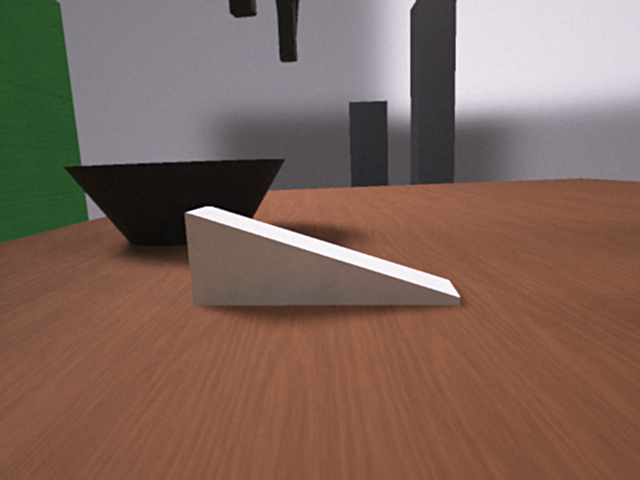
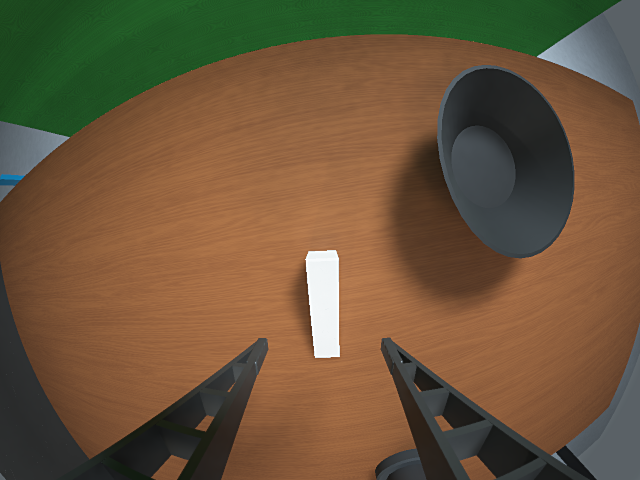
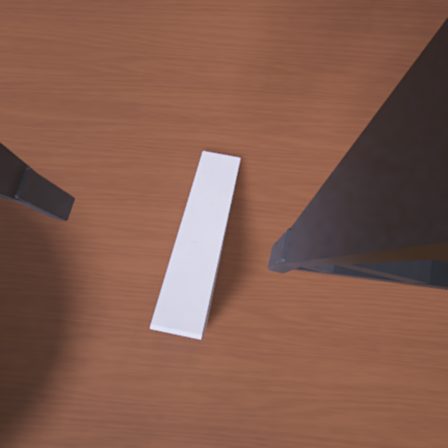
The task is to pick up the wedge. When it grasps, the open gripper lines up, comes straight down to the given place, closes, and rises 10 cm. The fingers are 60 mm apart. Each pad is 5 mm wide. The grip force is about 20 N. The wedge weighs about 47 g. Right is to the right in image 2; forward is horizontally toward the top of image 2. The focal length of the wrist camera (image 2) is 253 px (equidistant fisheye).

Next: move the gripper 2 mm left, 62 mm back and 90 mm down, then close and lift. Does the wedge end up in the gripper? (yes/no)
no
